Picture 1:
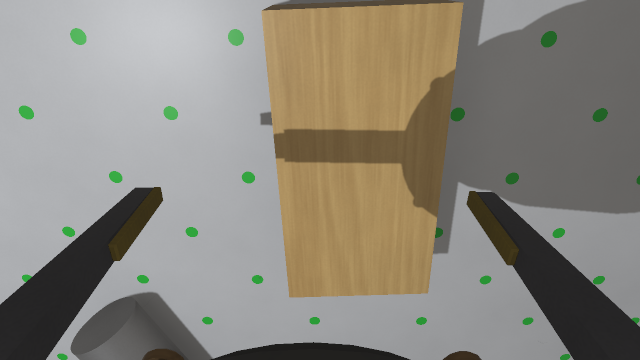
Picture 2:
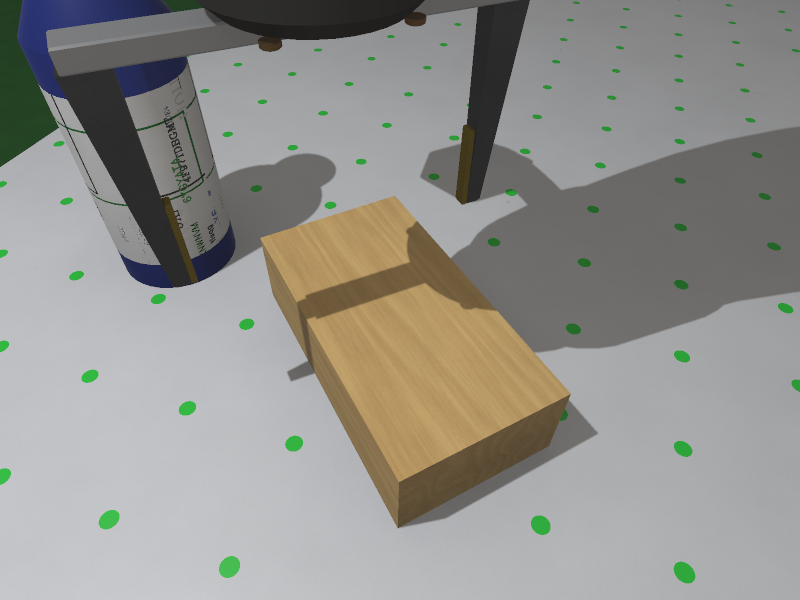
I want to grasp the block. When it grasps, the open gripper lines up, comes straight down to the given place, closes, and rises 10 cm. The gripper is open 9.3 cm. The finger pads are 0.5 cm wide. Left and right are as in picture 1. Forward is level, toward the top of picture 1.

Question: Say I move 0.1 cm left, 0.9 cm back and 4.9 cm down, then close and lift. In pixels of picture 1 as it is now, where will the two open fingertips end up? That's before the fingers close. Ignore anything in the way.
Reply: (204, 155) and (421, 158)

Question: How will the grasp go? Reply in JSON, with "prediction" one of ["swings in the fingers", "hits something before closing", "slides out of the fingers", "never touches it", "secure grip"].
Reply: {"prediction": "hits something before closing"}

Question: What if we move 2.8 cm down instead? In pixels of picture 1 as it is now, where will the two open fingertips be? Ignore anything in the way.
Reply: (189, 156) and (441, 159)

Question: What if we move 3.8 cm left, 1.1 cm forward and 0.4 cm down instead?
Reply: (32, 155) and (342, 160)

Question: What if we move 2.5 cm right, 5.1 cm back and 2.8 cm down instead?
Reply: (267, 264) and (482, 267)
